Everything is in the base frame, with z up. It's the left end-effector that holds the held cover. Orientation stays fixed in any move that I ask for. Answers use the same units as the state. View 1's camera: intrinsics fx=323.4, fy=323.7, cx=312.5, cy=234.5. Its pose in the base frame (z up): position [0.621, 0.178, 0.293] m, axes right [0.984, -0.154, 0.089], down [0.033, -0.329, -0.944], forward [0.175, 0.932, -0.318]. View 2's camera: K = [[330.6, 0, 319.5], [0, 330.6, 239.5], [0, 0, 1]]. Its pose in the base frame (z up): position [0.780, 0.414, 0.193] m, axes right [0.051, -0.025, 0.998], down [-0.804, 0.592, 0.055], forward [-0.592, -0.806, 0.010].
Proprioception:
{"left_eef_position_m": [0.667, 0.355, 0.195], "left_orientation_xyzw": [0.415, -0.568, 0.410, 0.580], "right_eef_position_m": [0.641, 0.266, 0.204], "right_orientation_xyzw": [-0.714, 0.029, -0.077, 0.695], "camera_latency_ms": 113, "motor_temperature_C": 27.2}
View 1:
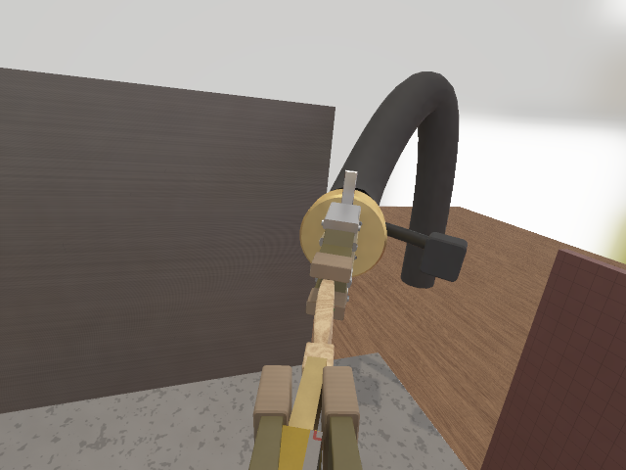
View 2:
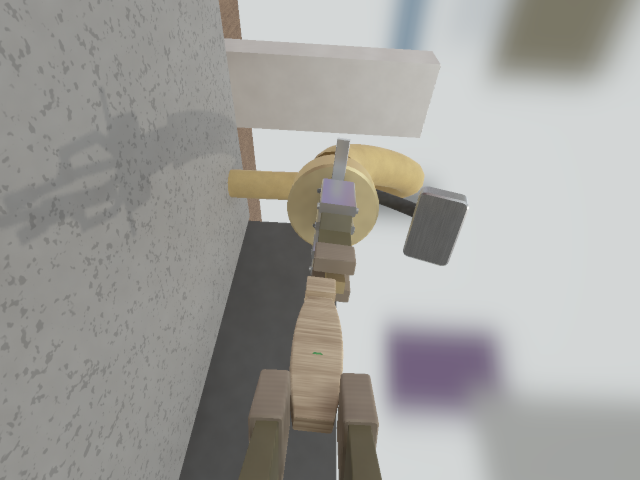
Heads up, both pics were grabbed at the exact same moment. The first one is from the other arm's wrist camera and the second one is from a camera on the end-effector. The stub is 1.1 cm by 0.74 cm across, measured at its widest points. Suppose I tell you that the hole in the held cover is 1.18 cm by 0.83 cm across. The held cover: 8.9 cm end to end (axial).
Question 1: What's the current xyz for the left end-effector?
[0.667, 0.355, 0.195]
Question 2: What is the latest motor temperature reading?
27.2 C
